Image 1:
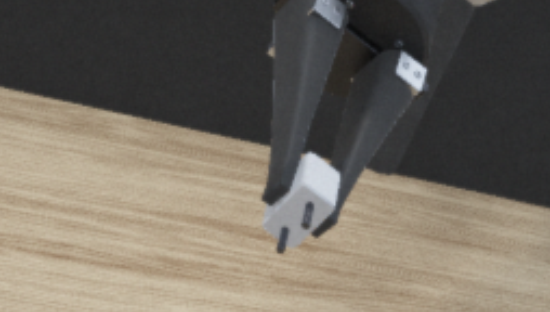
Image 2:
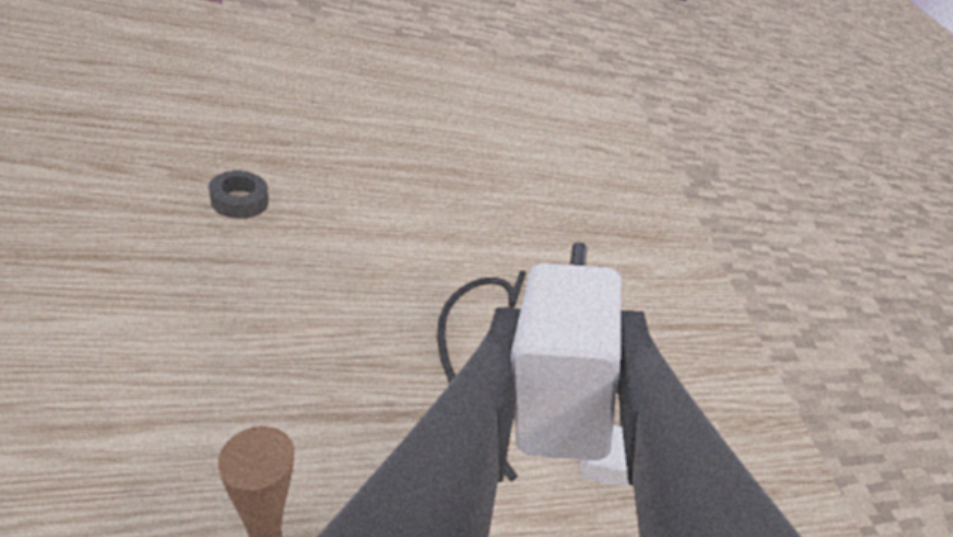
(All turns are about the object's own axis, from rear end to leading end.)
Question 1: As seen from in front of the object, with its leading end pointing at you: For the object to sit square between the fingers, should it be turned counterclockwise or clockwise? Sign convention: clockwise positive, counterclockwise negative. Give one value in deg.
0.0
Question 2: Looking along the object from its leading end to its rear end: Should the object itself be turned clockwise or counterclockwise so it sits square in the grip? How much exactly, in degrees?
0.0°
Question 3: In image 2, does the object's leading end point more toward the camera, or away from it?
away
